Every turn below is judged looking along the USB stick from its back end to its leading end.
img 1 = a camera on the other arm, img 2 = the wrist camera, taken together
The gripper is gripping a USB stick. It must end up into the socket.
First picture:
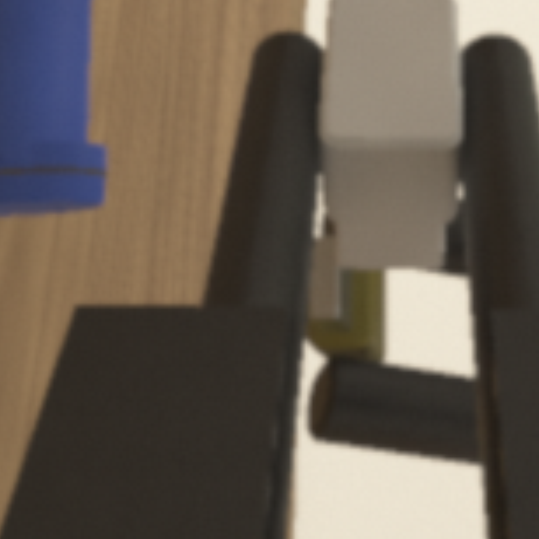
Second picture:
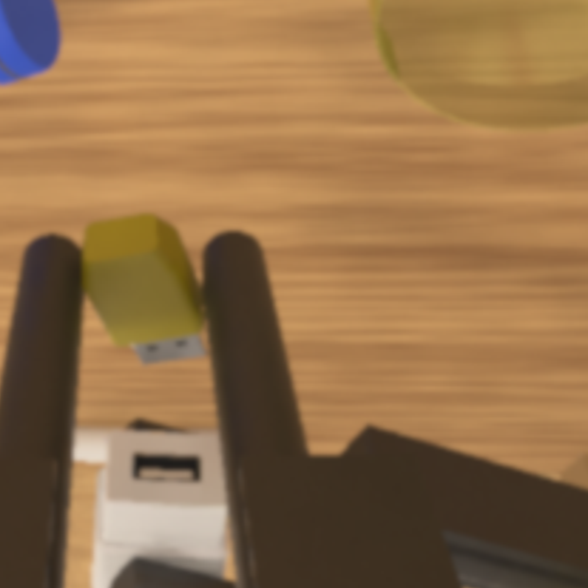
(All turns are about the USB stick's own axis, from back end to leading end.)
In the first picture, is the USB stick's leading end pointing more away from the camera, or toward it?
Toward
